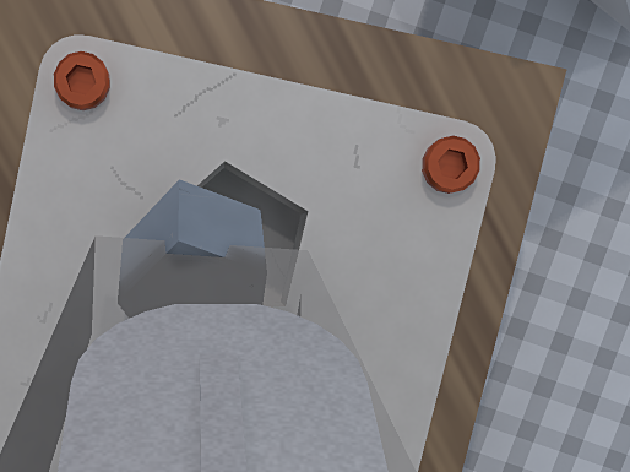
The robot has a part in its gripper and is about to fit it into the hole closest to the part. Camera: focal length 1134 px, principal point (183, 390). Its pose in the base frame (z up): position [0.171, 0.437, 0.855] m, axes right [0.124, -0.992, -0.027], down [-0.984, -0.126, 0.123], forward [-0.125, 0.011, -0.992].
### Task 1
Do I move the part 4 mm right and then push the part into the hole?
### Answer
Not yet. Tilt the part's rear end 31° up in the image, pivoting on its leading end. Turn it 8° clockwise, as seen from its rear end. Then make that move, and slide it straight in.

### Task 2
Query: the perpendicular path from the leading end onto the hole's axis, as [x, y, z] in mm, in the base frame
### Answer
[0.1, -4.3, 0.0]

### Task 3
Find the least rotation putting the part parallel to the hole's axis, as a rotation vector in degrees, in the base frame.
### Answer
[-5, 30, 0]

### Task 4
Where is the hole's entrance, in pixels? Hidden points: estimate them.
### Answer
(232, 244)

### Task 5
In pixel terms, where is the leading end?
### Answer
(196, 240)

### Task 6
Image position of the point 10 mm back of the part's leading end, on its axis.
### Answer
(196, 286)

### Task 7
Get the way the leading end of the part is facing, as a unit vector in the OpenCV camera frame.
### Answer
[0.00, -0.61, 0.79]

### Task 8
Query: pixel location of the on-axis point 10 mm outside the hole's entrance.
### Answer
(233, 243)

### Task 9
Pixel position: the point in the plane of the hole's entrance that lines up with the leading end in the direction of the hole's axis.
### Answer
(196, 241)

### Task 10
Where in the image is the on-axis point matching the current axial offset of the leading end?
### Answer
(232, 244)
